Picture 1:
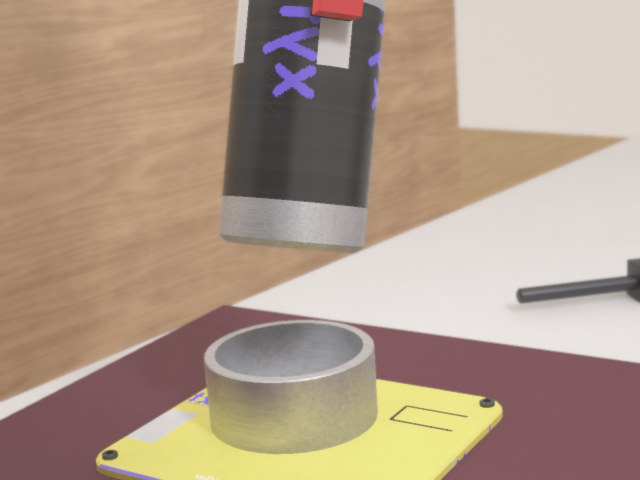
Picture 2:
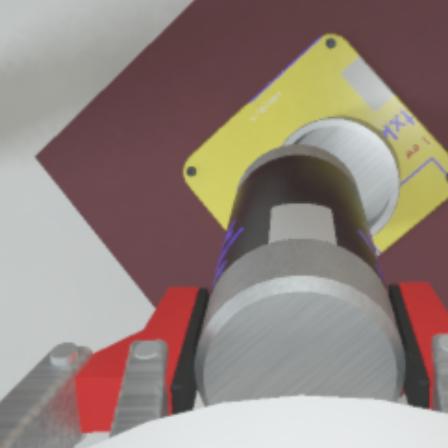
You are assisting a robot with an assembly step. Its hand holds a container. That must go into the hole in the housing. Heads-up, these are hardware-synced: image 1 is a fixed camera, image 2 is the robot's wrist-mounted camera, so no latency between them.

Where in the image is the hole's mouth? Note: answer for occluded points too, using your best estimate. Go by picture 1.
[288, 348]
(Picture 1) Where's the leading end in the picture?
[290, 247]
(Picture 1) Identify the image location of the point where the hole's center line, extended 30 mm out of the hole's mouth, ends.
[280, 250]
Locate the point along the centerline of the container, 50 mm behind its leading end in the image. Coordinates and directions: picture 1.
[306, 68]
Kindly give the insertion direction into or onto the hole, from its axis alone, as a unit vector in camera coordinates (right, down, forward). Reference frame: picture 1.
[0.07, 0.96, 0.26]
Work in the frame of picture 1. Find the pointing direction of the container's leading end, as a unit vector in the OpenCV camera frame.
[-0.09, 1.00, 0.01]
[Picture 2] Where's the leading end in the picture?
[297, 201]
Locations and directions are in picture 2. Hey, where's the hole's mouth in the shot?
[333, 183]
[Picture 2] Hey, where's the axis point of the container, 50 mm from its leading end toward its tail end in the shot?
[298, 282]
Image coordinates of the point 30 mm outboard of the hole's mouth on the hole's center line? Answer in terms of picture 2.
[321, 197]
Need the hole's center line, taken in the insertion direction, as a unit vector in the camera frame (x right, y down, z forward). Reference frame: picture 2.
[0.19, -0.02, 0.98]
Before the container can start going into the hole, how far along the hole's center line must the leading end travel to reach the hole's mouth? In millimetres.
32.8 mm
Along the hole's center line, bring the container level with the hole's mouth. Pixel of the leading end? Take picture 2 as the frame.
[314, 185]
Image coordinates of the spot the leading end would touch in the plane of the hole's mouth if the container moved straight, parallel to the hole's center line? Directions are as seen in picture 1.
[299, 356]
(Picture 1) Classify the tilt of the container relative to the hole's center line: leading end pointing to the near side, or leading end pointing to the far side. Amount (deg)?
near side, 14.2°
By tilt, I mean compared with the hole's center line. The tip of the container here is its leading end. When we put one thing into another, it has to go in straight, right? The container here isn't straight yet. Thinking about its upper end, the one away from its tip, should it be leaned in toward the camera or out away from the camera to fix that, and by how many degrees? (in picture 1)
In toward the camera, 14.2 degrees.
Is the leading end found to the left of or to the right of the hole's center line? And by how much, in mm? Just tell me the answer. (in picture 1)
right, 2.9 mm
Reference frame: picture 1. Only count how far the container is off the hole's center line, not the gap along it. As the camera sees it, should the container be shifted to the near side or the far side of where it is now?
the far side
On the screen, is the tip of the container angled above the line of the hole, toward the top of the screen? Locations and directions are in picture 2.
Yes
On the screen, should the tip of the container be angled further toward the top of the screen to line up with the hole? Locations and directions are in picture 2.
No
